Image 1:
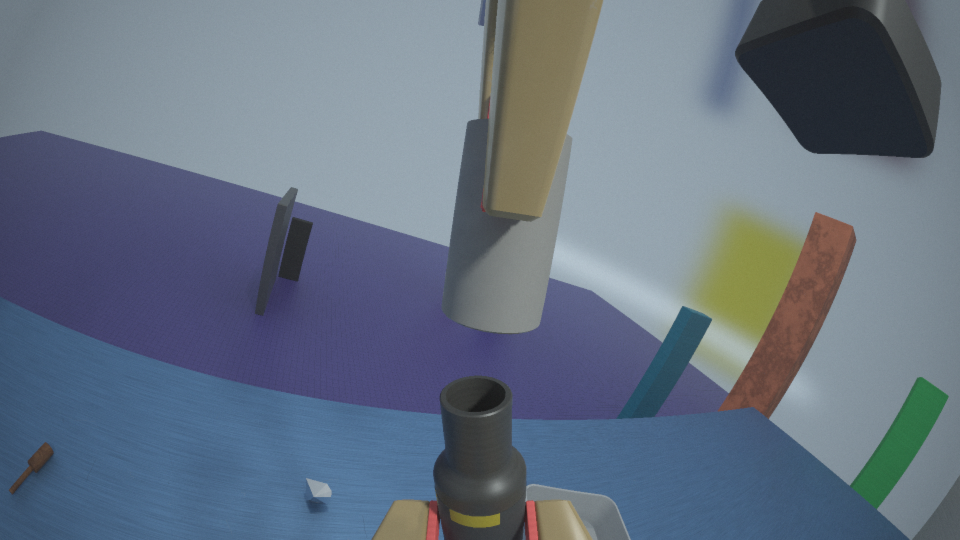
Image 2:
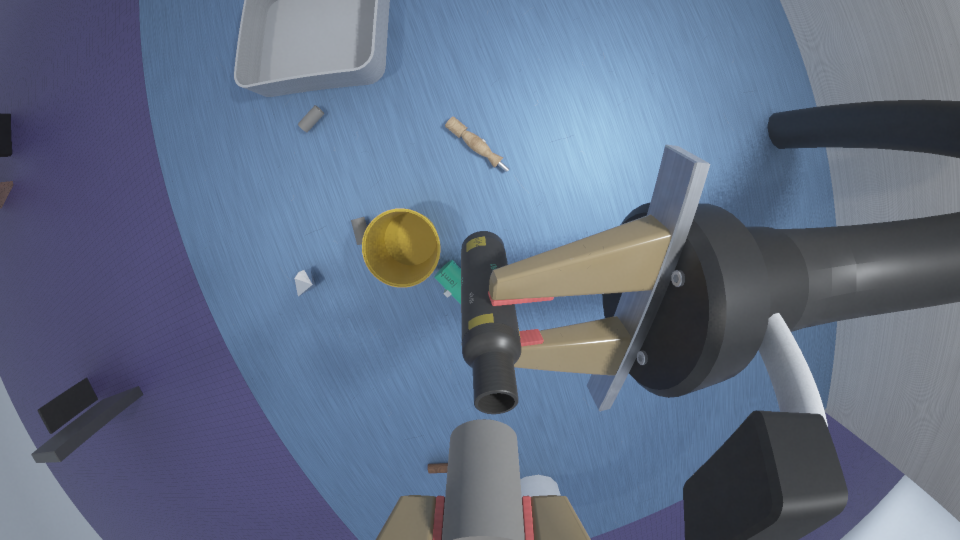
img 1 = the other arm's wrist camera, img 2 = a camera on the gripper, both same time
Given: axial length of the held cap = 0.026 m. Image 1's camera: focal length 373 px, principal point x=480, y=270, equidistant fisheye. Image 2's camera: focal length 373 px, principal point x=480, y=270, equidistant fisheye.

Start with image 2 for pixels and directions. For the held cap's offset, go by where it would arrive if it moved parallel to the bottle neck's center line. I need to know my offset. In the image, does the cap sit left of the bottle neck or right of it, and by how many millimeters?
Left of it, 3.4 mm

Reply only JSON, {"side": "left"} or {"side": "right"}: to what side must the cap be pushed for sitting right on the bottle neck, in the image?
{"side": "right"}

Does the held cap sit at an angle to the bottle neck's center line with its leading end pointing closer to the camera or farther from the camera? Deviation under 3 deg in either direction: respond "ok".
Farther

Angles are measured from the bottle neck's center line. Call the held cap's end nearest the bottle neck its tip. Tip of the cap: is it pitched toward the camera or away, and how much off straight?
Away, 11°

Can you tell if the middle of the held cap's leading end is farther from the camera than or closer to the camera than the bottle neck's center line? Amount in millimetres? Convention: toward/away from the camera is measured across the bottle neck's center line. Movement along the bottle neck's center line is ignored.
2.9 mm closer

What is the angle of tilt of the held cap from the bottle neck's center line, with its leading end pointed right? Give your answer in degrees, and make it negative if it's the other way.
2

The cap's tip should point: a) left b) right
a
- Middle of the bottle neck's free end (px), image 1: x=475, y=394
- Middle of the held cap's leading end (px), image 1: x=490, y=315
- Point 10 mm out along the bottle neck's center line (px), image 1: x=472, y=332
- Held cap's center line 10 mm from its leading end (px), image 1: x=502, y=245
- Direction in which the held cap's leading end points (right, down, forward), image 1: [-0.15, 0.97, 0.22]
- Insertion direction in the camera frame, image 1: [0.04, 0.96, 0.28]
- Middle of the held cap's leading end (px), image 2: x=483, y=439
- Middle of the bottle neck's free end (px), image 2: x=496, y=403
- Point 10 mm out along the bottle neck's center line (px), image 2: x=499, y=440
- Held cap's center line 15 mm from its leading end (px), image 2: x=483, y=500
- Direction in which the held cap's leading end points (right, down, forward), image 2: [0.01, -0.44, 0.90]
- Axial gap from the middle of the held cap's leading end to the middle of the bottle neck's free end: 10.9 mm
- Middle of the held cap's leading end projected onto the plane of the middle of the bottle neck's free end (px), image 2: x=481, y=397
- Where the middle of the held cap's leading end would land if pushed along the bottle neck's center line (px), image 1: x=492, y=379
